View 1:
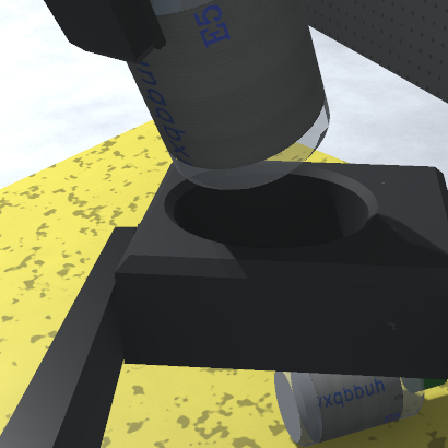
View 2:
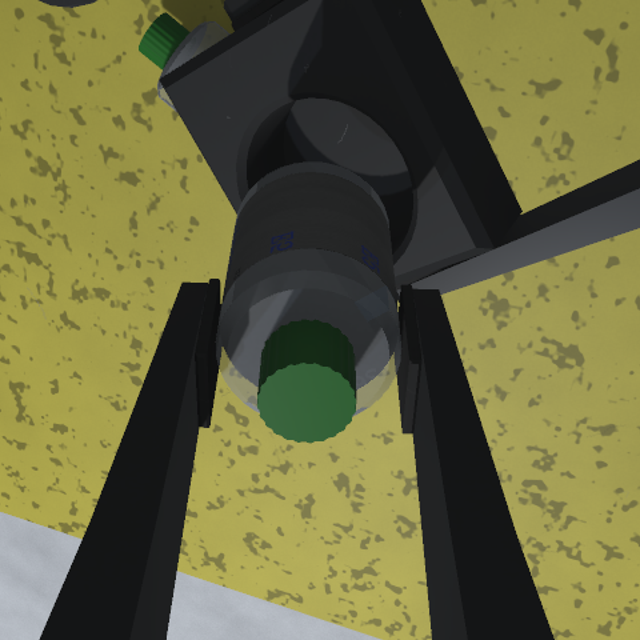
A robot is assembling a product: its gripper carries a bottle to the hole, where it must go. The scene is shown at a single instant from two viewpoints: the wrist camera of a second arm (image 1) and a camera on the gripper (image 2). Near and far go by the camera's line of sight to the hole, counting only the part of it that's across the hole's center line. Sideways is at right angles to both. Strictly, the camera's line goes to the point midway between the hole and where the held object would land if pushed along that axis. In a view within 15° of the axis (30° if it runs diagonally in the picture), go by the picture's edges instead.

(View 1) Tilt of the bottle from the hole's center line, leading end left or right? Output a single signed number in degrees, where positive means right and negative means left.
15
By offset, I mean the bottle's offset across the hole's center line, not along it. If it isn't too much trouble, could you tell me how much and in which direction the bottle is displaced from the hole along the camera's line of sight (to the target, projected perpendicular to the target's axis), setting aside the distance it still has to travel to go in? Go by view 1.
2 mm toward the camera
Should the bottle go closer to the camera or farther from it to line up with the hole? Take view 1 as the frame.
Farther
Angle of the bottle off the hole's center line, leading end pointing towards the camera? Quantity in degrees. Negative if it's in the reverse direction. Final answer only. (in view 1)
-21
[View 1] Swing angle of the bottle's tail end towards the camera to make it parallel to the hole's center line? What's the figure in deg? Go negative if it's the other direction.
-21
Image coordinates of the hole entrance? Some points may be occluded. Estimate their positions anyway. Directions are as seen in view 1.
(271, 201)
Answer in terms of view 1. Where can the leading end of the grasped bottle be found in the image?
(252, 139)
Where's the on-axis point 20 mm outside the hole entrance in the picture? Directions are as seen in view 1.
(271, 98)
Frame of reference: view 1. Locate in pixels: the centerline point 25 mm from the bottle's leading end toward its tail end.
(209, 19)
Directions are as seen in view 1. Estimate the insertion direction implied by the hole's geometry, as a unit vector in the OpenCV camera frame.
[-0.01, 0.85, 0.53]
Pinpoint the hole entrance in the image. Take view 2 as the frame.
(323, 192)
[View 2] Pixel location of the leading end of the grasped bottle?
(312, 229)
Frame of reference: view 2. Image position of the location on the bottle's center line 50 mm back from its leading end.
(307, 377)
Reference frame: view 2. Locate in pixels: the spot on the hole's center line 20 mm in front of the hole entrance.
(278, 233)
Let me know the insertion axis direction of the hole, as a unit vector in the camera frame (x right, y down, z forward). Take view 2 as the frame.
[0.46, -0.53, 0.71]
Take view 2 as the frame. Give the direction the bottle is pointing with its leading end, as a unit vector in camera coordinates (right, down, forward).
[0.03, -0.59, 0.80]
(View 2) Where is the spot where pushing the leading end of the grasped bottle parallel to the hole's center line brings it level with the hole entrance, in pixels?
(340, 203)
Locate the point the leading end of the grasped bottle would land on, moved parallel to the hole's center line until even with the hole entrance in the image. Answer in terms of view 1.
(252, 205)
